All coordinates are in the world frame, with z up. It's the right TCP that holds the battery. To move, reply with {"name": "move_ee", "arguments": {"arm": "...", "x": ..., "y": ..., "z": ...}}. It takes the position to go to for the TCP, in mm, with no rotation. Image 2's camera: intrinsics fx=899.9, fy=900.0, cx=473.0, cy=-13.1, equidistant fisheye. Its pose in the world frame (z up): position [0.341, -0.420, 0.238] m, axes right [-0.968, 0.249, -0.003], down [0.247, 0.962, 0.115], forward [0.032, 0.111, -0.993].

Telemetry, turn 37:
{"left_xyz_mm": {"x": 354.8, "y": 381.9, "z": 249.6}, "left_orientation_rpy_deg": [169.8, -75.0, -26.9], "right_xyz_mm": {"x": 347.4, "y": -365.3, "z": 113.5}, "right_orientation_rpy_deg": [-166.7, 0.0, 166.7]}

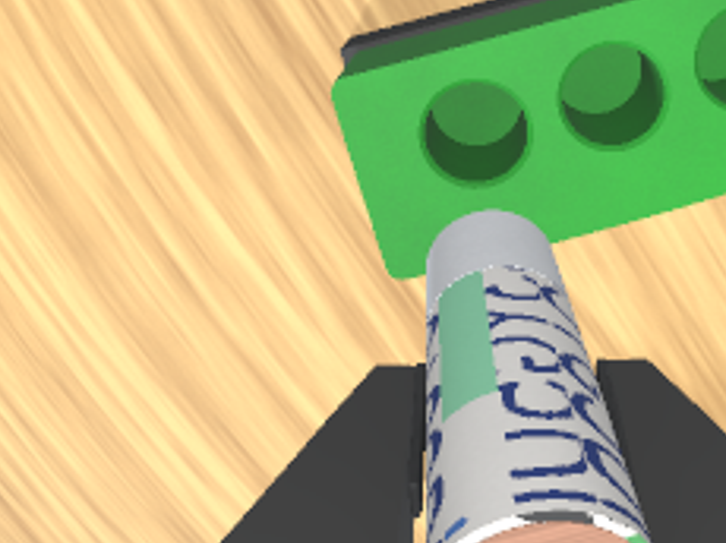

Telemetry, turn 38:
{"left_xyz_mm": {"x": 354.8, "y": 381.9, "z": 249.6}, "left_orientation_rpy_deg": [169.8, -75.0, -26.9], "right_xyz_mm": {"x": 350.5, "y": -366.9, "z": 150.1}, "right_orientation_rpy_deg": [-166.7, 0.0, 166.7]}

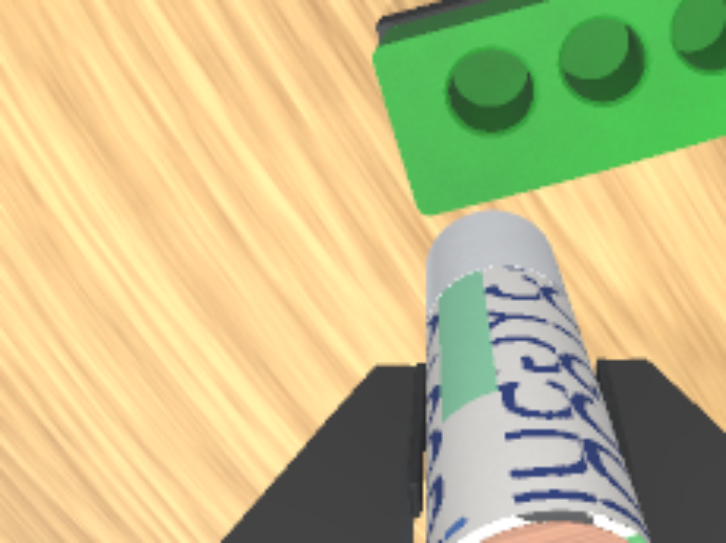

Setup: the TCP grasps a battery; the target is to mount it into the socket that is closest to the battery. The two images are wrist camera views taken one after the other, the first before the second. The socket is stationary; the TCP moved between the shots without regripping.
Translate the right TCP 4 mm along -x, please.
{"name": "move_ee", "arguments": {"arm": "right", "x": 346.5, "y": -366.9, "z": 150.1}}
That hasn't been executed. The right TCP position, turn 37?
{"x": 347.4, "y": -365.3, "z": 113.5}
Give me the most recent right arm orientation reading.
[-166.7, 0.0, 166.7]
